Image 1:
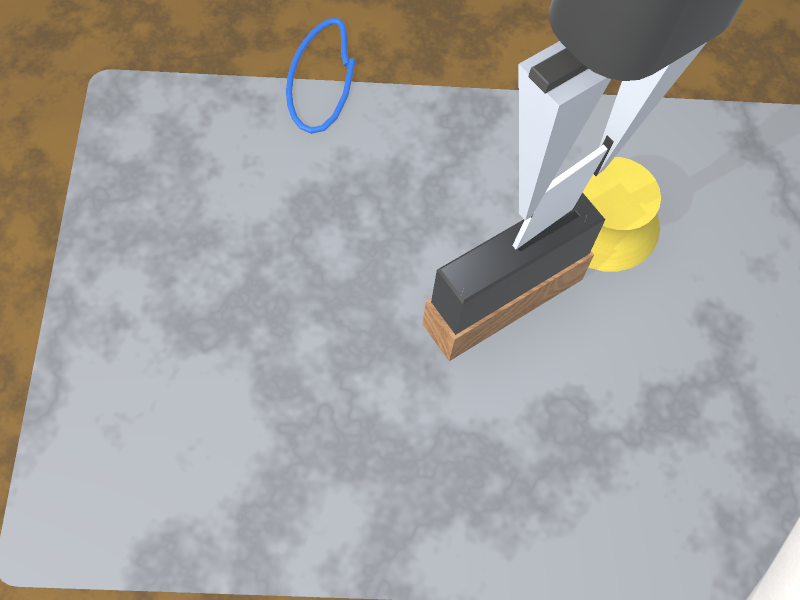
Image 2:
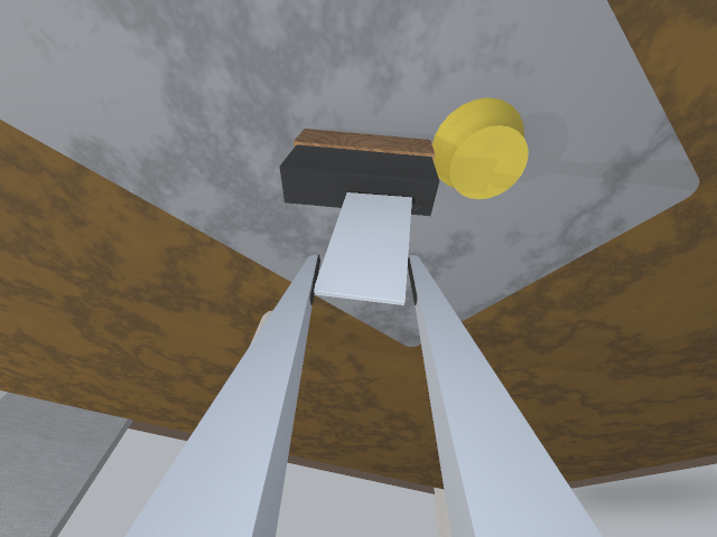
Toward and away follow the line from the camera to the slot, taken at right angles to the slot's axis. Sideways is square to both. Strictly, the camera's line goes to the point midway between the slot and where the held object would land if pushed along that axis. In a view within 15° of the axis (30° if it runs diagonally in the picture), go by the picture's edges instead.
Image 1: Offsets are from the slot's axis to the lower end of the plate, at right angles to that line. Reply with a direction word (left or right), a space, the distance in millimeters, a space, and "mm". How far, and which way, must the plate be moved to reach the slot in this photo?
right 3 mm
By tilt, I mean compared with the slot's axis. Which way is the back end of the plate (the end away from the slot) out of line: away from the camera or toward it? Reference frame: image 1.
Toward it
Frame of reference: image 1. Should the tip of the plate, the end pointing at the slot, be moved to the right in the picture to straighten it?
Yes
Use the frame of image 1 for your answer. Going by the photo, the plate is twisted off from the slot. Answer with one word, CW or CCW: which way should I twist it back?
CW
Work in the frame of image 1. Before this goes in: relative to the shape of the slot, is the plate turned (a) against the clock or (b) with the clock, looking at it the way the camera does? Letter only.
a
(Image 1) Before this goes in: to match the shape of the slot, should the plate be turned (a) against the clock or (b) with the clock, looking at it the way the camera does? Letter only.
b
